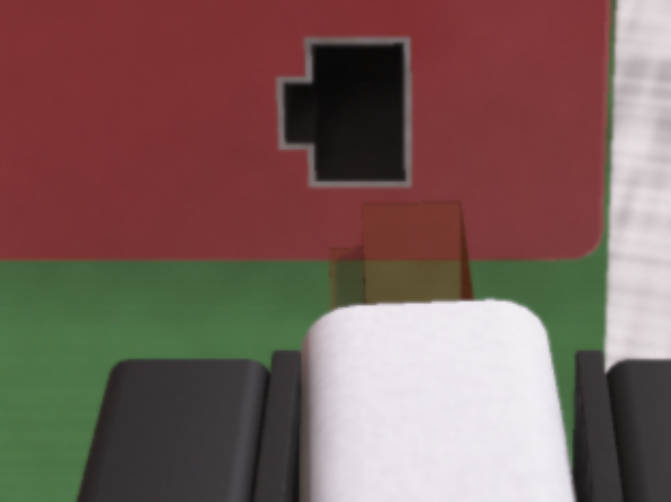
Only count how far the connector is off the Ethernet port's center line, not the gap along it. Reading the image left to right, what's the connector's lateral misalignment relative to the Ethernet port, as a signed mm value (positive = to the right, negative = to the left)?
+4.3 mm

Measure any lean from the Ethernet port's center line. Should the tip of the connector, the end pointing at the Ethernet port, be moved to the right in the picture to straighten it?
Yes

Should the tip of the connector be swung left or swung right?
It should be swung right.

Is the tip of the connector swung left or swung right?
It's swung left.

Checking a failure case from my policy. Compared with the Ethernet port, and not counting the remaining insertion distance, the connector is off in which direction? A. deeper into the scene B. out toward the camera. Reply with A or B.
A
